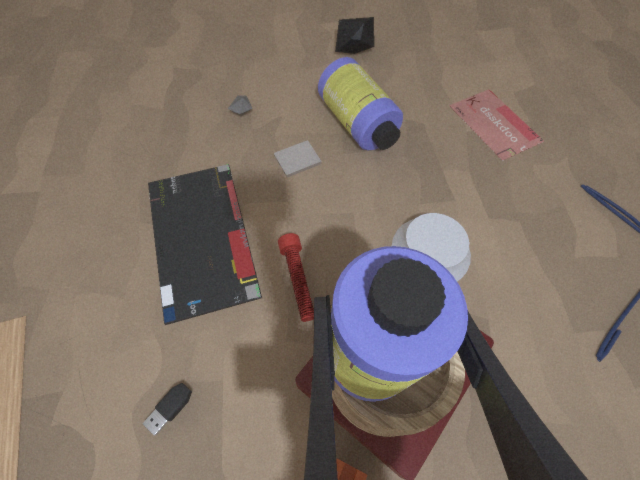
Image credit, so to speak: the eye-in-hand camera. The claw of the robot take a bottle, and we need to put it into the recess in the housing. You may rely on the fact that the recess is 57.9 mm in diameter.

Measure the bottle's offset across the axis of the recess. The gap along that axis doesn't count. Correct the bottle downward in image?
Yes
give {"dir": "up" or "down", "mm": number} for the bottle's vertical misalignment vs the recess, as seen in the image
{"dir": "up", "mm": 1}
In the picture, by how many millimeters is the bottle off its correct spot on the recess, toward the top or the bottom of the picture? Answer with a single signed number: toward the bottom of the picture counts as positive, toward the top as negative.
-1 mm
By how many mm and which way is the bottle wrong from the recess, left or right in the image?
16 mm left
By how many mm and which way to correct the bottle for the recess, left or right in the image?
16 mm right
